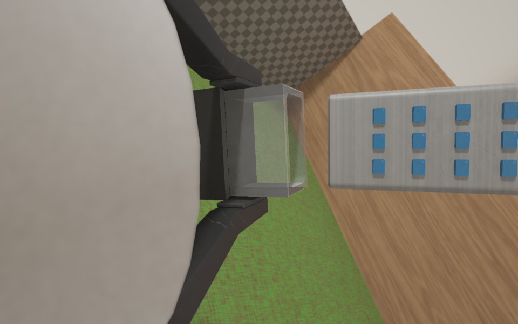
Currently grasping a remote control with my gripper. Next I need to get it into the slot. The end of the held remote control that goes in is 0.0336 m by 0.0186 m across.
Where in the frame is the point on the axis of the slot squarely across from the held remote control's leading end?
x=330, y=138
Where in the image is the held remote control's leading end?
x=331, y=141
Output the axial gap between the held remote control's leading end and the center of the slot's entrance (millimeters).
13.0 mm
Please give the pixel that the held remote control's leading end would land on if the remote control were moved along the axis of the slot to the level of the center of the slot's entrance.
x=298, y=143
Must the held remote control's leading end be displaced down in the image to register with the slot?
no
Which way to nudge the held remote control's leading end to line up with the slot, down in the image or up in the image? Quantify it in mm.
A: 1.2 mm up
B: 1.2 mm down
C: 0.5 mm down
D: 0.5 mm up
A
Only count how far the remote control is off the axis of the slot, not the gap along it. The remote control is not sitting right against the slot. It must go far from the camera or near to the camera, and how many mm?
Near to the camera, by 2.2 mm.
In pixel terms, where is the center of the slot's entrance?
x=296, y=140
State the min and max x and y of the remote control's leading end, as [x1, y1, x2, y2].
[327, 96, 334, 186]
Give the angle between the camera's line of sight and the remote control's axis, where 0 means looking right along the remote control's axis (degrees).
81 degrees
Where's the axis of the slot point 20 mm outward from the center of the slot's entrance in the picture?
x=349, y=137
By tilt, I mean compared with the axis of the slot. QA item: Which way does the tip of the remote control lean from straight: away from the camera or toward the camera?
The tip leans 3° toward the camera.
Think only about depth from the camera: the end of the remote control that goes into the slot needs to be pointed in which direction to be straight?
Away from the camera
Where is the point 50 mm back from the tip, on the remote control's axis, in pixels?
x=487, y=139
